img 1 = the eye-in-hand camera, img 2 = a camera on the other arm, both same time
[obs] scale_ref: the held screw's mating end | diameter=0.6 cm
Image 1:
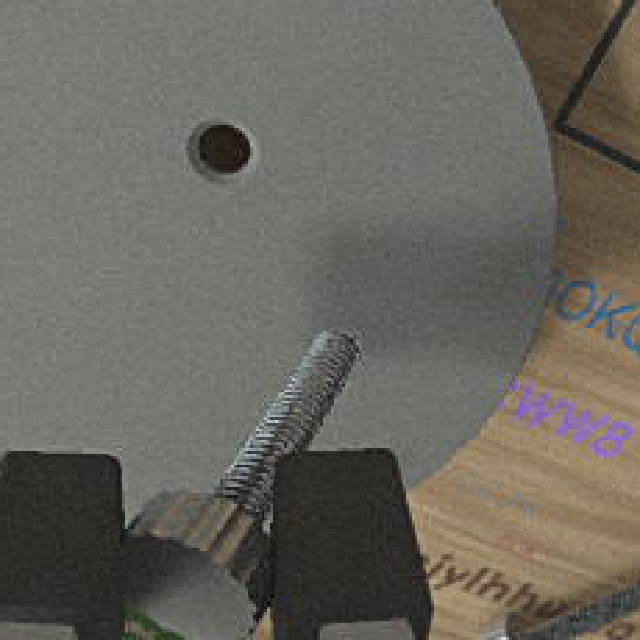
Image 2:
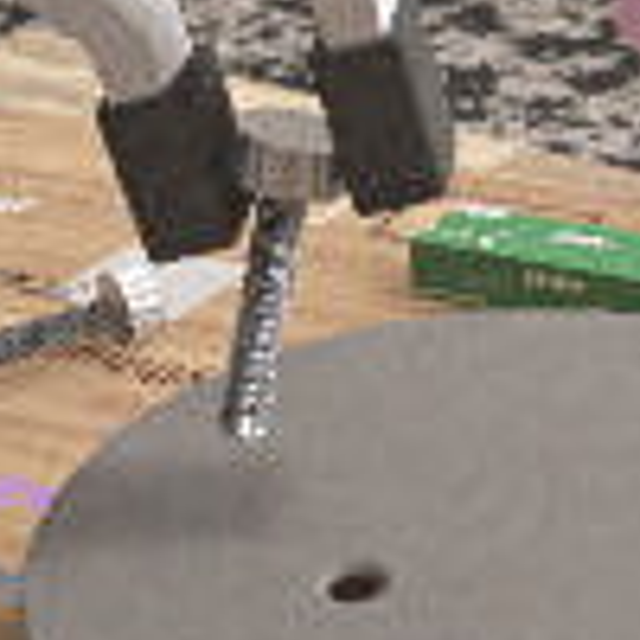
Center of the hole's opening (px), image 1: (223, 152)
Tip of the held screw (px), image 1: (340, 349)
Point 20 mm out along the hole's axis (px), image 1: (184, 237)
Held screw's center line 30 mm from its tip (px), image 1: (225, 528)
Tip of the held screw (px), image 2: (240, 427)
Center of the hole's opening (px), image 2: (353, 581)
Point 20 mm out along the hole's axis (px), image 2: (339, 423)
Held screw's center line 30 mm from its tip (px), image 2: (283, 199)
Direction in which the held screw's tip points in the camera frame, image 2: [-0.19, 0.89, 0.42]
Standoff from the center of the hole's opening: 9 mm
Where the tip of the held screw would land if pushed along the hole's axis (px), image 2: (247, 491)
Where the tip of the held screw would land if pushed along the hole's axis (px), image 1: (346, 306)

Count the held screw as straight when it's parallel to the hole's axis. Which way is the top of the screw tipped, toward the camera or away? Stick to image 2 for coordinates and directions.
toward

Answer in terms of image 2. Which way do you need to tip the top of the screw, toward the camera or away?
away

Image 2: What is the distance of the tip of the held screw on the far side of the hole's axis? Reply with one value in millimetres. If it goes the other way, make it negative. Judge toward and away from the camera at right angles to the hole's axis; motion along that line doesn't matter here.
22

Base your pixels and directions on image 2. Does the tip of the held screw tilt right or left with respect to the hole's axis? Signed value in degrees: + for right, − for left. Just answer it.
-14.9
